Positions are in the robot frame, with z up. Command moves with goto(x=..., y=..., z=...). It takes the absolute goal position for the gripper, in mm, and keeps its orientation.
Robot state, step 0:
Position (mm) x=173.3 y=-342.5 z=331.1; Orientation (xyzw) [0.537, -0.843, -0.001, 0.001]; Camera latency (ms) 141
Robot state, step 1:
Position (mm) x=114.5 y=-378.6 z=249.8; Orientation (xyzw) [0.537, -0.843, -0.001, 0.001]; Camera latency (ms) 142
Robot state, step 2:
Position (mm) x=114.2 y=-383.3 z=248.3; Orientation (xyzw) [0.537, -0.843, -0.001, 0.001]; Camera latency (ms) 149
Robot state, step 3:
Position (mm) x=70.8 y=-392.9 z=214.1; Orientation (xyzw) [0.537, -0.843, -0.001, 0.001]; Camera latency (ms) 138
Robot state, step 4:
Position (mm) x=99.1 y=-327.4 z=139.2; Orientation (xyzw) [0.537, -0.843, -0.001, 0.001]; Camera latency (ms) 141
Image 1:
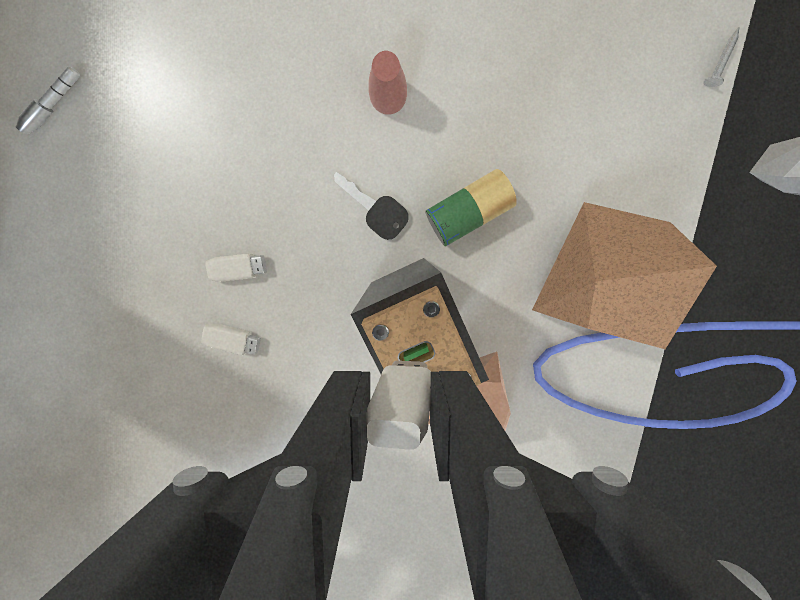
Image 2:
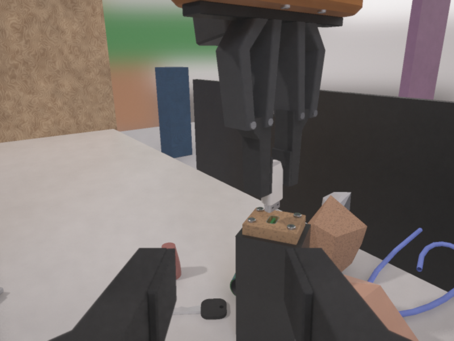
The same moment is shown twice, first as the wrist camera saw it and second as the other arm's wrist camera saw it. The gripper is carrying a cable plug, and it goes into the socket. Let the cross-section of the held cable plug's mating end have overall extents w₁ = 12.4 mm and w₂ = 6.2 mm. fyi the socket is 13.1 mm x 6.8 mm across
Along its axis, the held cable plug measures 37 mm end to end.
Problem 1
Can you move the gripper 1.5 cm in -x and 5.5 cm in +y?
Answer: goto(x=84.1, y=-272.4, z=139.2)

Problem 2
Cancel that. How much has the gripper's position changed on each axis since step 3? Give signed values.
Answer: x=28.3 y=65.5 z=-74.9
